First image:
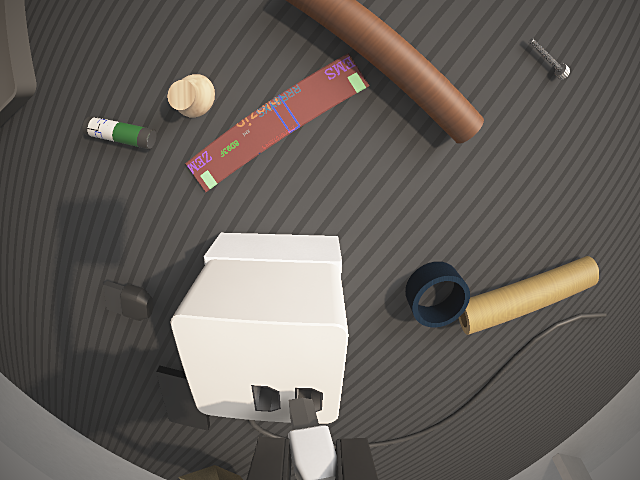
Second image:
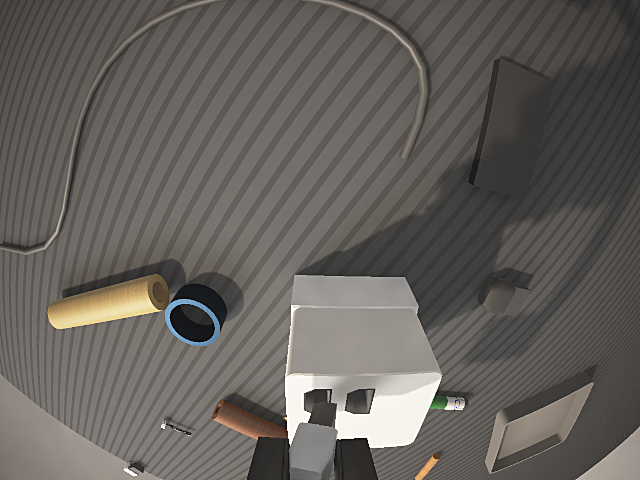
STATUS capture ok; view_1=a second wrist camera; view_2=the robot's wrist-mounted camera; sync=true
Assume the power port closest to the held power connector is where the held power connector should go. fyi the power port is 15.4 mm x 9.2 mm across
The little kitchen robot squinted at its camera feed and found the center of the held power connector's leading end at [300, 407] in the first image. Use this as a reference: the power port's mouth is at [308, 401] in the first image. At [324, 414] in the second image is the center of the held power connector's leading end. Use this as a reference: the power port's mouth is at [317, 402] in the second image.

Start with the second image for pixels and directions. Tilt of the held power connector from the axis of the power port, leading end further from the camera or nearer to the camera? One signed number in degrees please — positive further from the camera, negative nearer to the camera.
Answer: 8

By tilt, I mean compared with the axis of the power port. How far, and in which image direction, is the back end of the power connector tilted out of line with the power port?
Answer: 12° to the left

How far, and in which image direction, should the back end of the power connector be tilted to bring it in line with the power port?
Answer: 12° to the right

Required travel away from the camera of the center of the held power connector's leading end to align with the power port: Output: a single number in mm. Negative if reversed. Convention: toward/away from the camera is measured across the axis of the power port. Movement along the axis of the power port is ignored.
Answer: -2.2

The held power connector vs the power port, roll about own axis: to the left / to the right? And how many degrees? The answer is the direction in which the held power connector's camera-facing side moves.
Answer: left, 1°
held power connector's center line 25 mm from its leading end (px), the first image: [315, 466]
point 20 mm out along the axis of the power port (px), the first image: [308, 444]
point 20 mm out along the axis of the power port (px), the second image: [317, 444]
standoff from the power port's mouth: 4.6 mm
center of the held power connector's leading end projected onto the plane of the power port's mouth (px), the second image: [324, 405]
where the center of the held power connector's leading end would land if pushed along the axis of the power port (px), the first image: [301, 398]
